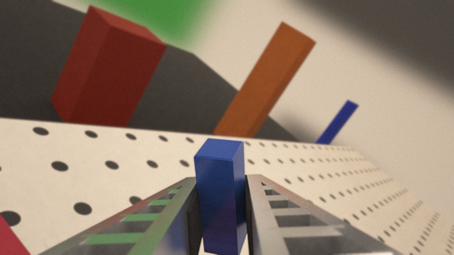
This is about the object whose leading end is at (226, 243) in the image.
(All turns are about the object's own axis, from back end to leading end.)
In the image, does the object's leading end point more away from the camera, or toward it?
Away

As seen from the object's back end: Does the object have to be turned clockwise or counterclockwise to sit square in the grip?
Counterclockwise
